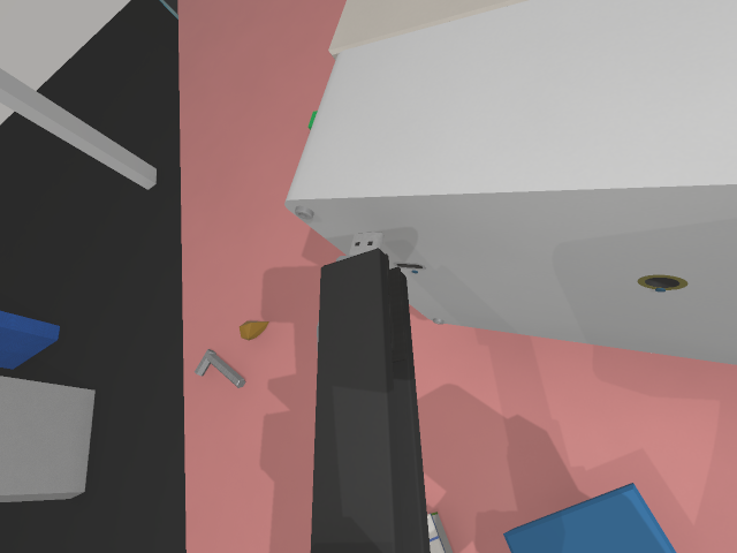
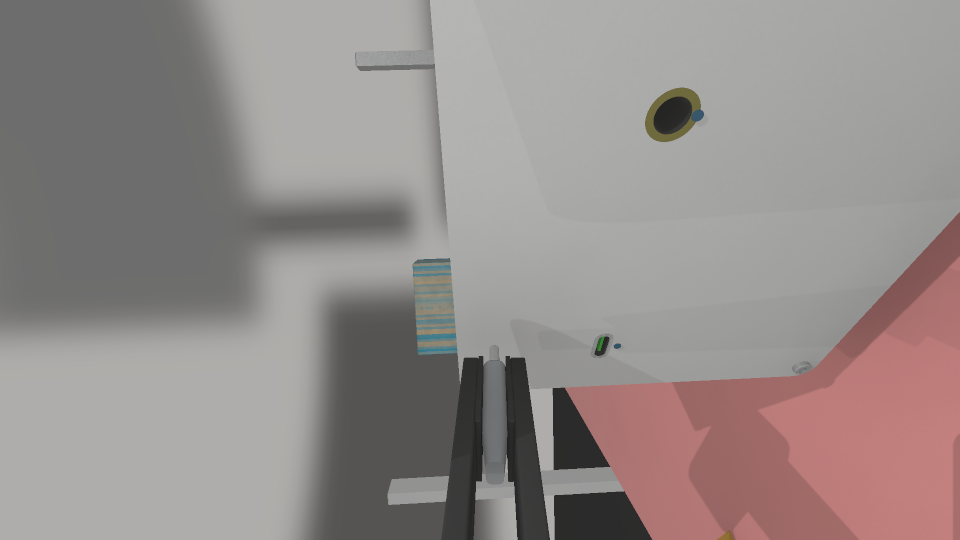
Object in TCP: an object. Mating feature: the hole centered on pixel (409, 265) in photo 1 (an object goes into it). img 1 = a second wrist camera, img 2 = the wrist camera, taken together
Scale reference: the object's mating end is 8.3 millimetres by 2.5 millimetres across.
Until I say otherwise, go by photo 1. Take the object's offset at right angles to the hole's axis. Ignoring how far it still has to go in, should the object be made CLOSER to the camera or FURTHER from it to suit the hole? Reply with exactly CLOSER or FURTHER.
FURTHER
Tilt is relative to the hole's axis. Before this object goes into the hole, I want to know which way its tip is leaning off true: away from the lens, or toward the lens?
Away from the lens
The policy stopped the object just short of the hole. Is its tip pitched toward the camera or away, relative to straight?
Its tip is pitched away from the camera.
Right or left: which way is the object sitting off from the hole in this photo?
left
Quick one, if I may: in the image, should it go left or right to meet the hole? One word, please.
right
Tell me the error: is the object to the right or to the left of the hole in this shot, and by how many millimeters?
To the left, 12.8 millimeters
